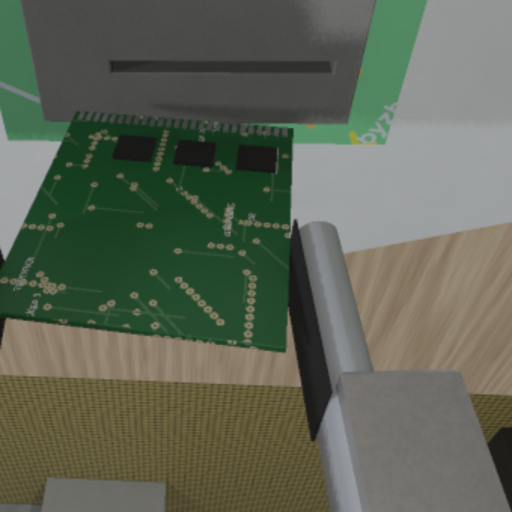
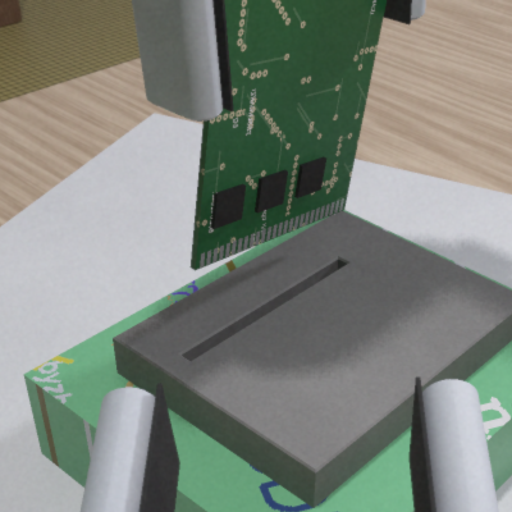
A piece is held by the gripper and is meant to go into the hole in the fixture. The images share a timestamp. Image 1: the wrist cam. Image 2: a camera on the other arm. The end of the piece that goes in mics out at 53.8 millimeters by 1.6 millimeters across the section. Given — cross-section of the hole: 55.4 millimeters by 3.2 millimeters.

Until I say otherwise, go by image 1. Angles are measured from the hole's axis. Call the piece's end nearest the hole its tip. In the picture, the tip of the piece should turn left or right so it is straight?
left

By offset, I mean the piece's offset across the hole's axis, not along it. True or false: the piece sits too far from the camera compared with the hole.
True

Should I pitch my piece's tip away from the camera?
No.

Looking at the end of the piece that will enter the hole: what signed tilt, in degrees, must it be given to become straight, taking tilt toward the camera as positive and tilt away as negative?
3°

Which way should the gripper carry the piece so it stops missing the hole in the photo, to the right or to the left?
It should carry it to the right.

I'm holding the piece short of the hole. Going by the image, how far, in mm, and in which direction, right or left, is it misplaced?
9.5 mm, left

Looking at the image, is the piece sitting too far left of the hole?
Yes
